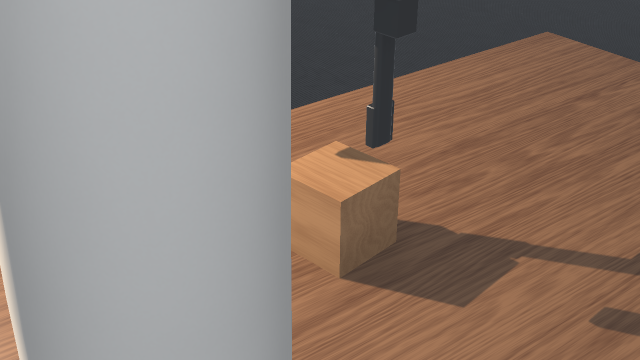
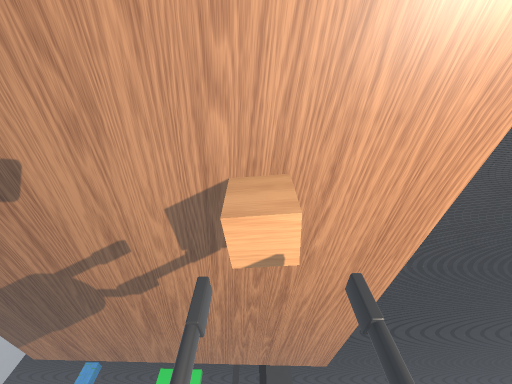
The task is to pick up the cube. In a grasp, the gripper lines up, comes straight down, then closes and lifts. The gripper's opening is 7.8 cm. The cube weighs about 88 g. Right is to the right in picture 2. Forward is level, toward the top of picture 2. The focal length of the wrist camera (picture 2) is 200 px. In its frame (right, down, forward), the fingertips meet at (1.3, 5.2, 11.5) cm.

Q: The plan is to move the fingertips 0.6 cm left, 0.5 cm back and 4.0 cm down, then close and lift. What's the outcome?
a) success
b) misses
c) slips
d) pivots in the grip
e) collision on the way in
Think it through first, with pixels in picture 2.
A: Open fingertips: (213, 238) and (317, 236)
Their height above the table: 4.5 cm
Way in: clear.
The fingers overlap it by 0.8 cm from their tips.
Width at the pads: 5.2 cm
Once gripped, the pads press on it head-on.
Weight: about 88 g
Center of mass: (262, 219), 0.2 cm horizontally from the middle of where it's gripped
The pads can hold that.
Answer: a
